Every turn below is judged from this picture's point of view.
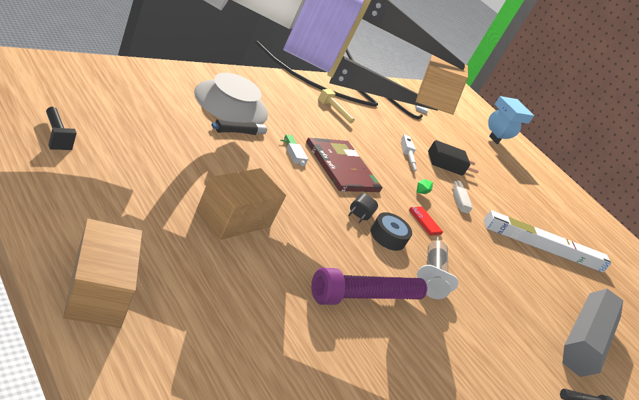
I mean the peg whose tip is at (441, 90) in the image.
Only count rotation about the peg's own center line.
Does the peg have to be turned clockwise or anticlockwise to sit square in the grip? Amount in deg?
Clockwise, 10 degrees
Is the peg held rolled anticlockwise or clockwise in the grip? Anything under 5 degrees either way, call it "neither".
Anticlockwise
